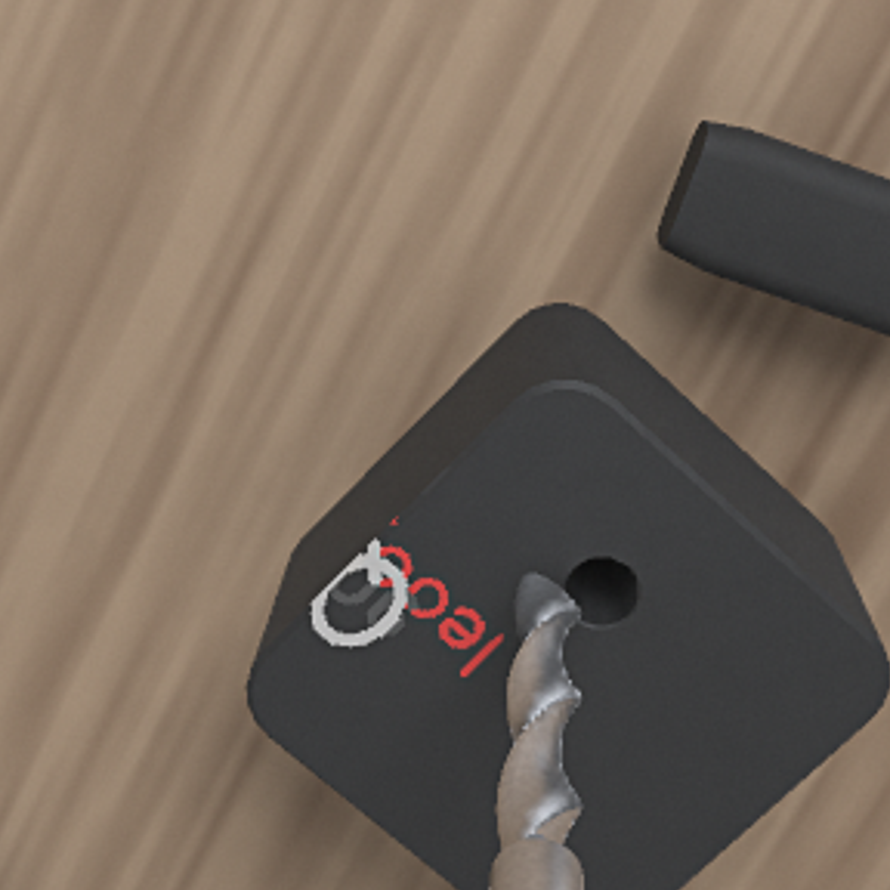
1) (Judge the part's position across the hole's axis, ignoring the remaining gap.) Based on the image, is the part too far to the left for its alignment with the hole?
Yes
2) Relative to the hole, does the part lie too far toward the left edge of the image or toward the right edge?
It lies too far toward the left edge.
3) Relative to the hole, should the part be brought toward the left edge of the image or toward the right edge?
It should be brought toward the right edge.
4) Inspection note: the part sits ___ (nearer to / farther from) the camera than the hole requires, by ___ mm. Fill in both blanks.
Nearer to, 1 mm
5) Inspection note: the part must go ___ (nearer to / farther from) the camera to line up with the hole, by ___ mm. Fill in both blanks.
Farther from, 1 mm
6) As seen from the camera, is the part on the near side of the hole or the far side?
near
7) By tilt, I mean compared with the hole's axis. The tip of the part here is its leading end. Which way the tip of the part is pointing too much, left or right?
It points too much to the right.
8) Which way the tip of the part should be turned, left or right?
It should be turned to the left.
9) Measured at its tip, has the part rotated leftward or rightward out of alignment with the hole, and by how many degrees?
Rightward, 2°
